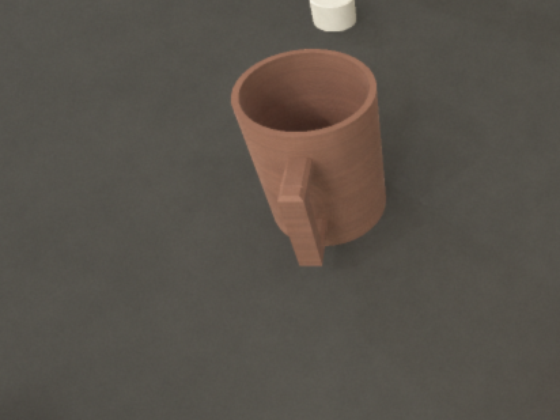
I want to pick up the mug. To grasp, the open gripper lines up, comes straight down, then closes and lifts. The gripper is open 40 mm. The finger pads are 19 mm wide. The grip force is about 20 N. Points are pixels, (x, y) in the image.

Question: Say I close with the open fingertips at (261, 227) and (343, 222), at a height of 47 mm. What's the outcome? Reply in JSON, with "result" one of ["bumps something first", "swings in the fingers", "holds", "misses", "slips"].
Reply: {"result": "holds"}
